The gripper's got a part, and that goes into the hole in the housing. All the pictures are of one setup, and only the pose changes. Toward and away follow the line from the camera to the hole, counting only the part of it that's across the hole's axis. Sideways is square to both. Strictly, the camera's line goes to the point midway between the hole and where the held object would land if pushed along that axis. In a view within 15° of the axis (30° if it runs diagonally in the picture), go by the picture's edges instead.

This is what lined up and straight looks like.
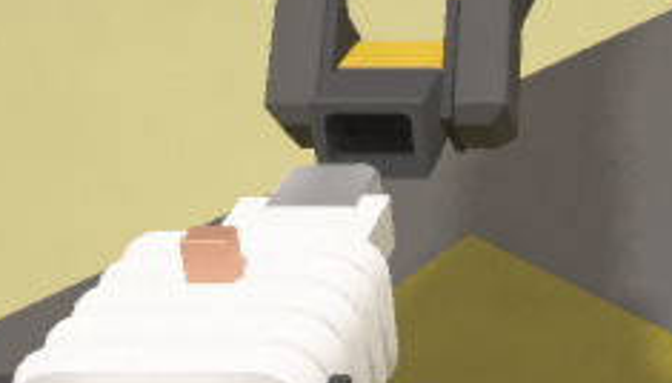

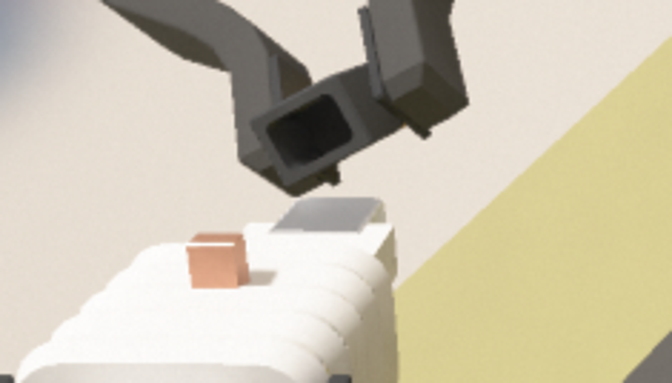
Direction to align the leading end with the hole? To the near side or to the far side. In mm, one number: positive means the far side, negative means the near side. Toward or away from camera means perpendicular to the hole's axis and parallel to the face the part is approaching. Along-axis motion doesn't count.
8.7
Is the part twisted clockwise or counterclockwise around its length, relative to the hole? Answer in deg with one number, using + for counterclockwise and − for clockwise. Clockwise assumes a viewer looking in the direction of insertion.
-28
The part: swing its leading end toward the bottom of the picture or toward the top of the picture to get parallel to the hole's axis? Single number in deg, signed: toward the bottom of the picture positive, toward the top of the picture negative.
8
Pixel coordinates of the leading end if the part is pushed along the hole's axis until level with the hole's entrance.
[409, 174]

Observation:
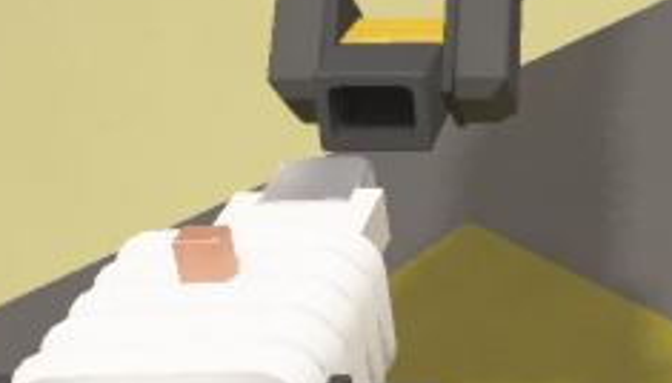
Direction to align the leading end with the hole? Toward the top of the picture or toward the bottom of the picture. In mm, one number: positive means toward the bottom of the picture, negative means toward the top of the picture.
-1.3
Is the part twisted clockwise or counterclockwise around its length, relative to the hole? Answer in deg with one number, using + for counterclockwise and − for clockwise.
1
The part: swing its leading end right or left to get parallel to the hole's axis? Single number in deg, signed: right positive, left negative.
1
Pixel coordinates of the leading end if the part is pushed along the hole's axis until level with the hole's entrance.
[368, 124]

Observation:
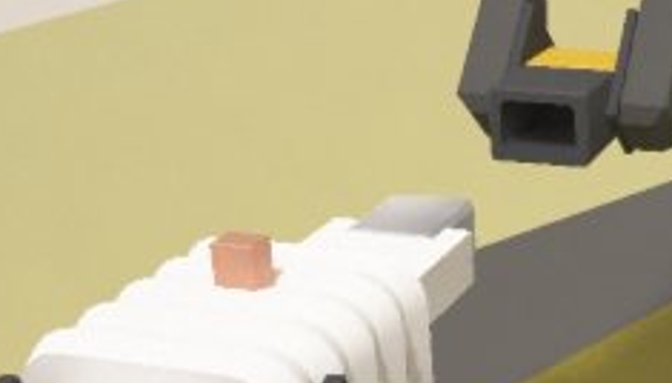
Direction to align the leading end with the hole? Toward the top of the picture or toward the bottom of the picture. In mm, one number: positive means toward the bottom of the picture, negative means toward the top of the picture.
-1.5
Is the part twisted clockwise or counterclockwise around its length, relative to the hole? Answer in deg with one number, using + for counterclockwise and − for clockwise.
0
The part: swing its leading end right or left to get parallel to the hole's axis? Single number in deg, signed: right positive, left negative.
0
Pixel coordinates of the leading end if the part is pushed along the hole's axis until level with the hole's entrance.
[537, 139]

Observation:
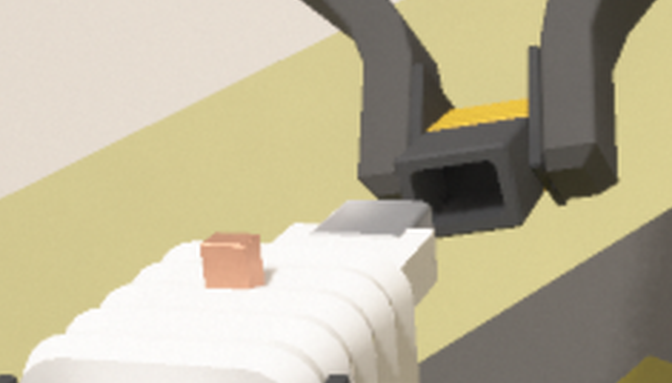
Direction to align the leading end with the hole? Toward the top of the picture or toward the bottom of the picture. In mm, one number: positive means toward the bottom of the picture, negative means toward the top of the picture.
-0.9
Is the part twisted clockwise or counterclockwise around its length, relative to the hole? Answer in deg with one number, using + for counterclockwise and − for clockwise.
-10
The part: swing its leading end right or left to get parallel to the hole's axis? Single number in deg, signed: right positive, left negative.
-1
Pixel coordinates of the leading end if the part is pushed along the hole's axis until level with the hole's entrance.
[417, 199]

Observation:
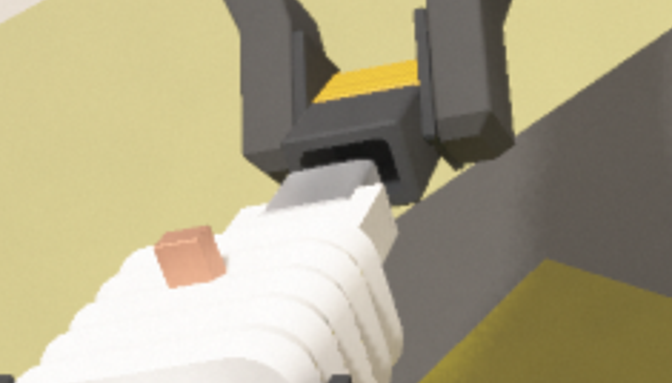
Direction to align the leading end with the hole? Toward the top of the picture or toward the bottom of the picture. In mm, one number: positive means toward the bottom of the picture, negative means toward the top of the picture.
0.0
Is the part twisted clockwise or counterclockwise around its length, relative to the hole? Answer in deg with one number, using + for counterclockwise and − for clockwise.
0
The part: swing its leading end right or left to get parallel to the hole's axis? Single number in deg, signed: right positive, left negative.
0
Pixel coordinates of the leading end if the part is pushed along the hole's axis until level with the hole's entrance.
[350, 172]

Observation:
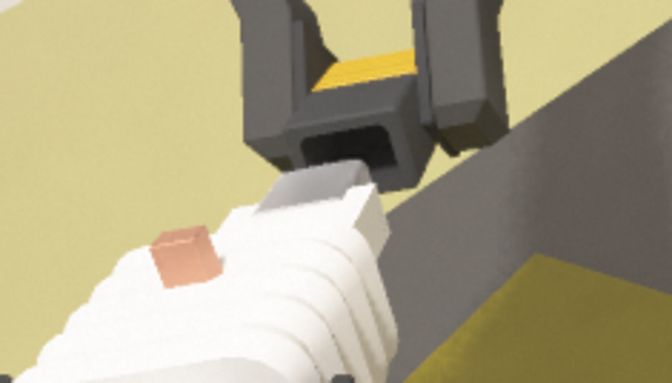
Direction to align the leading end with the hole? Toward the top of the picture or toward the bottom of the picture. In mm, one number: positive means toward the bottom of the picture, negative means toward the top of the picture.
-0.1
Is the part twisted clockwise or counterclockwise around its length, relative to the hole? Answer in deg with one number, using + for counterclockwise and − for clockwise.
0
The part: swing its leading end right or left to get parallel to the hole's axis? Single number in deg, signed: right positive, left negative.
0
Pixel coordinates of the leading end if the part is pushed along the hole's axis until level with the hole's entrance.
[349, 159]

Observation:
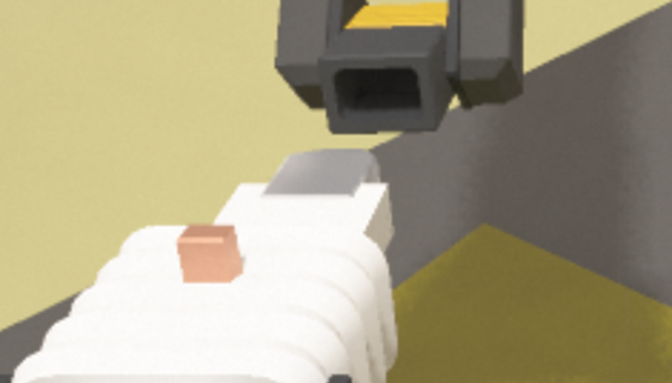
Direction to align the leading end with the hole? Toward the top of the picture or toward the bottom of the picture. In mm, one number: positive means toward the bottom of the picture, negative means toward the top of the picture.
-1.8
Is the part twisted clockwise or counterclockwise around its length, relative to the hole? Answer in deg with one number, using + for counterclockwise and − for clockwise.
-2
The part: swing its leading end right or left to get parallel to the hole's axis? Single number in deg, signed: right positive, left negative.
0
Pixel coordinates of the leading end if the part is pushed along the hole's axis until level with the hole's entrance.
[379, 109]
